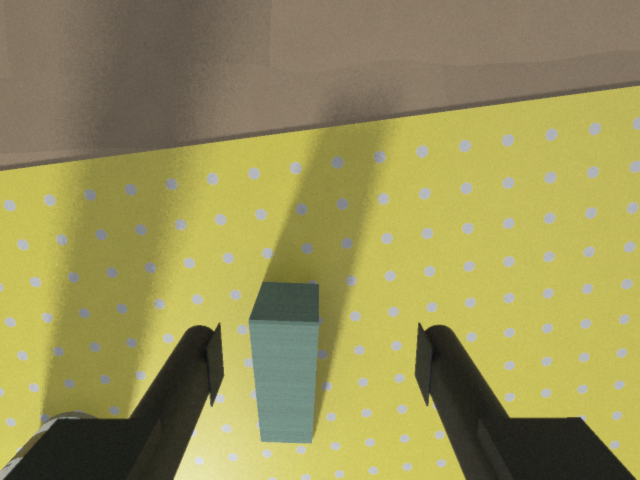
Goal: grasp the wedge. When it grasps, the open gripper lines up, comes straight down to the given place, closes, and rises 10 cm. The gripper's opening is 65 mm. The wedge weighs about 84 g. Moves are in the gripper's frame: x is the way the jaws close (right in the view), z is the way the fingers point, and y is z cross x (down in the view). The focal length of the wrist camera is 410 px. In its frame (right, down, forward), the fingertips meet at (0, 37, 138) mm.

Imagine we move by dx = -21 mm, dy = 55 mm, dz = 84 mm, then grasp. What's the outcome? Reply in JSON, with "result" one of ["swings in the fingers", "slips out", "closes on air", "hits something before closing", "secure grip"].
{"result": "secure grip"}

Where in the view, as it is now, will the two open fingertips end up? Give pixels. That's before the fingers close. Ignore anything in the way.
(225, 358) and (339, 358)

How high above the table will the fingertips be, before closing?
16 mm

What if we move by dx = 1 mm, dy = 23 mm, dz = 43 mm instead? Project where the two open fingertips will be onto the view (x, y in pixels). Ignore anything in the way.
(248, 345) and (392, 344)

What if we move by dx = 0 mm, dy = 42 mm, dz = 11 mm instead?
(235, 431) and (403, 430)

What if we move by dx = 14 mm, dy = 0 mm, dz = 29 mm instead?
(272, 312) and (433, 311)
